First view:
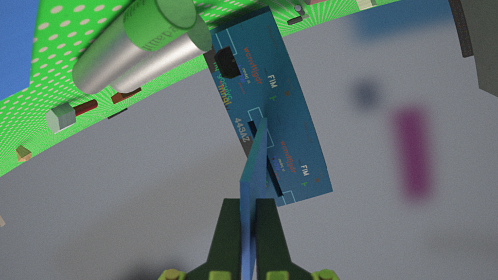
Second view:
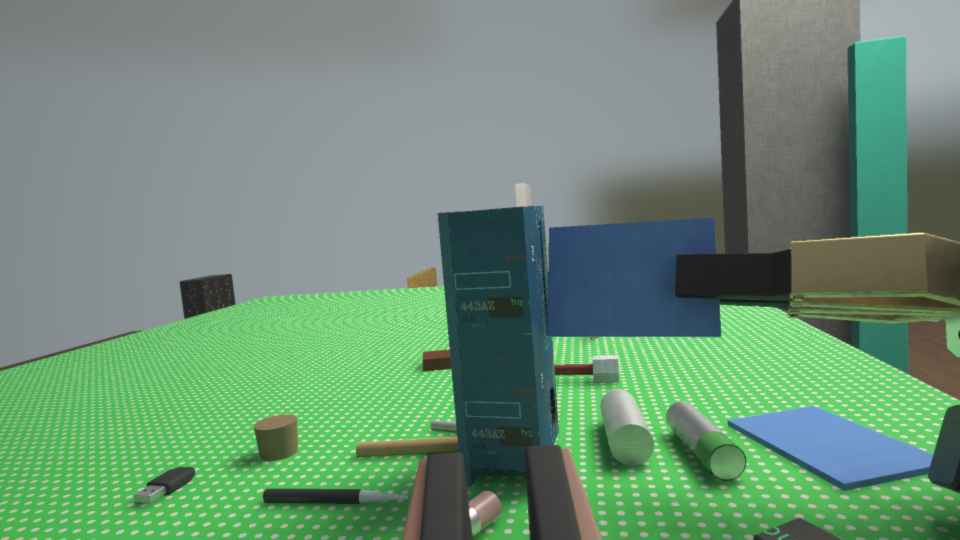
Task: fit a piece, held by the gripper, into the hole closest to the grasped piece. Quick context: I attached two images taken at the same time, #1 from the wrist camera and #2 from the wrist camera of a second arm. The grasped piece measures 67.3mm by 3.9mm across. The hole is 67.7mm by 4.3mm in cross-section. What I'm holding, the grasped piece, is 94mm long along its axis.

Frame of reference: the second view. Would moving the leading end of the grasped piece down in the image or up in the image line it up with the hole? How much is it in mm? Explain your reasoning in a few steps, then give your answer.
Leading end at (548, 281), hole at (543, 278)
Gap along the axis ≈ 2.5 mm
Pushed straight in, it lands at (544, 281)
Its miss has a component of 3.1 px down in the image
Scale that way ≈ 1.65 px/mm
Offset = 3.1 / 1.65 = 1.9 mm
Answer: 1.9 mm up
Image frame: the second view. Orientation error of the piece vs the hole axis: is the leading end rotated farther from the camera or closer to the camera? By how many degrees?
1 degree farther
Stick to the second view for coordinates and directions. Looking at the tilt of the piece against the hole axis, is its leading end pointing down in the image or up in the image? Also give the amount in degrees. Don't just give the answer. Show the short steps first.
Leading end at (548, 281)
50 mm back along its center line: (634, 278)
If it were straight, that would be at (634, 277)
The difference has a component of 1.0 px down in the image
At about 1.73 px/mm, that's 1.0 / 1.73 = 0.6 mm
Its tail end leans asin(0.6 / 50) = 1° that way, so its leading end points up in the image
Answer: 1 degree up
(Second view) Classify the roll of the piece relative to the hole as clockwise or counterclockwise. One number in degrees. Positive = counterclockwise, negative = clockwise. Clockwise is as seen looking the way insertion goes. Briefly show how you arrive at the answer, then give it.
Across its leading end, its midline runs from (547, 336) to (549, 228)
Matched to the hole, that would run from (551, 335) to (545, 225)
So it's rolled about 22° clockwise
Answer: -22
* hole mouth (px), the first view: (266, 160)
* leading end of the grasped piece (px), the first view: (263, 160)
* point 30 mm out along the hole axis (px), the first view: (262, 179)
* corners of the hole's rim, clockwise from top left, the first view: (247, 122), (253, 120), (283, 195), (278, 196)
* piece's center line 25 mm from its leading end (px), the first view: (260, 175)
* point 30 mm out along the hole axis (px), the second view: (594, 276)
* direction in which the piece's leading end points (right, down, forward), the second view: [-0.95, 0.04, 0.32]
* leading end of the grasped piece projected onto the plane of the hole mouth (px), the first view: (264, 159)
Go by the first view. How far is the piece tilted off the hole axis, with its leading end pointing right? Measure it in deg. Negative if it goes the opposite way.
0
